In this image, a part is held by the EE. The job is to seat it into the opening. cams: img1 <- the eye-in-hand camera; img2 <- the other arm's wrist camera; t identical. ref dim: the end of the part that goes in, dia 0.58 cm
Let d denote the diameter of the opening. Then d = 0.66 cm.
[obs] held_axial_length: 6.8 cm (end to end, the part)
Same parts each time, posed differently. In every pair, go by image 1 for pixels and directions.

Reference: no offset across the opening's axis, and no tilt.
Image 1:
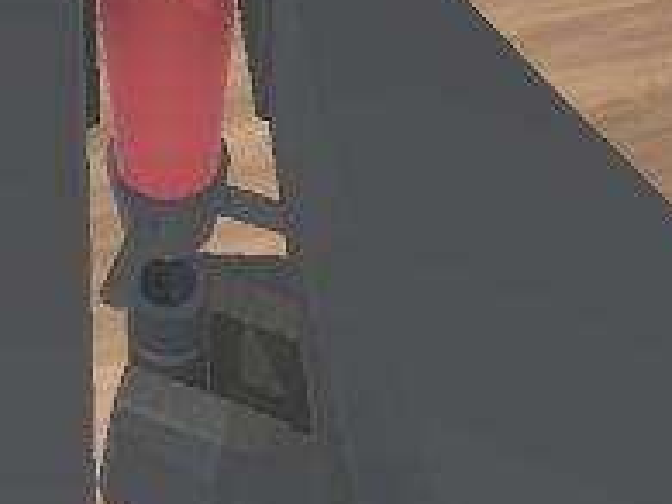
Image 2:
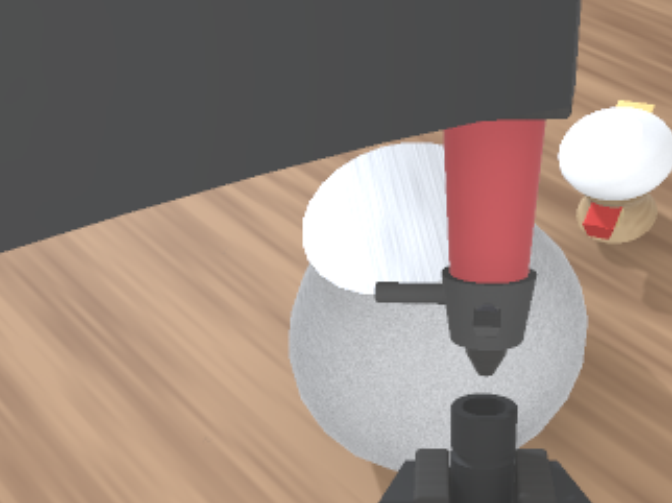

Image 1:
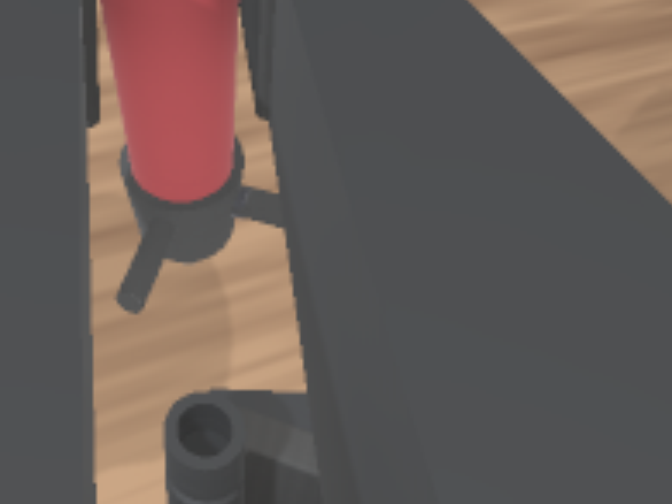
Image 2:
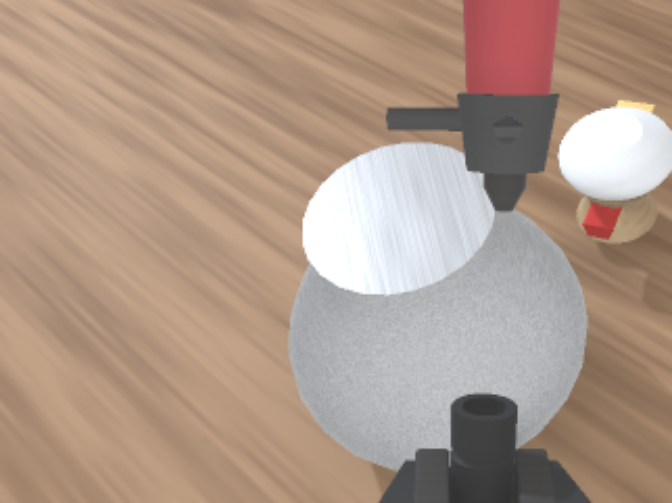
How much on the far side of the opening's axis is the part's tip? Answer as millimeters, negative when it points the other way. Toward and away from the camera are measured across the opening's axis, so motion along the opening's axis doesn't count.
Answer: 2.3
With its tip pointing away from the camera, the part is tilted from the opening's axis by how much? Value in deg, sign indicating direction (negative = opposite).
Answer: 0
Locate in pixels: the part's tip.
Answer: [188, 255]
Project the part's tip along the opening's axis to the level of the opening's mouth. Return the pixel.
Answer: [192, 410]

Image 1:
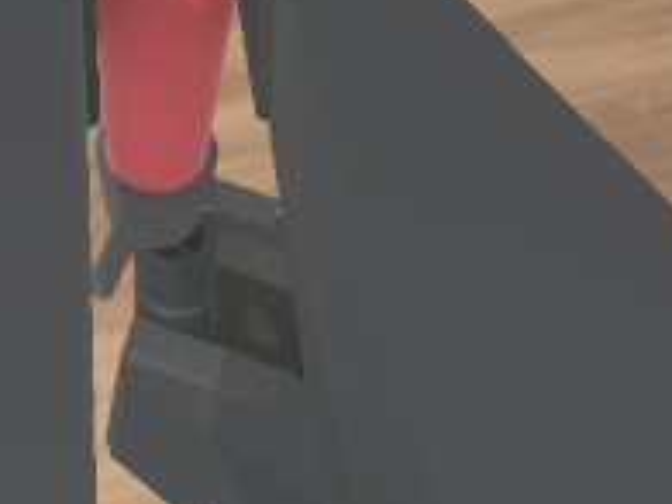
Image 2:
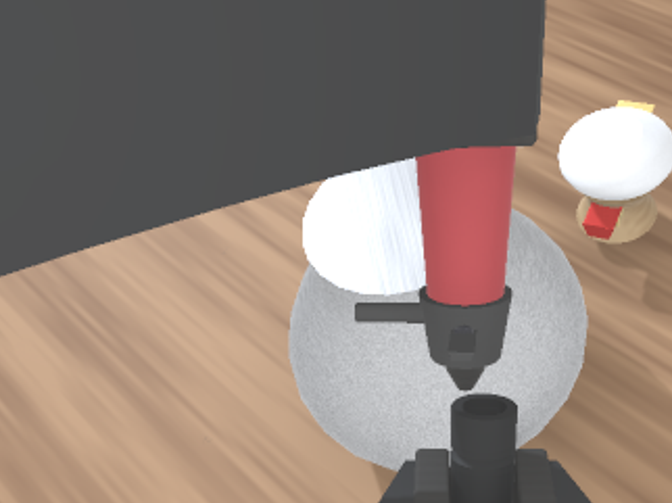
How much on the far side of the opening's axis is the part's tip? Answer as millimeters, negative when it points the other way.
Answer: -2.0
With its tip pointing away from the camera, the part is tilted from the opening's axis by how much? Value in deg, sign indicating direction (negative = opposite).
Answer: 2
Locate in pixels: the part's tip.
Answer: [151, 237]
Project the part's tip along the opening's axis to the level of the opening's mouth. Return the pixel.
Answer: [151, 250]
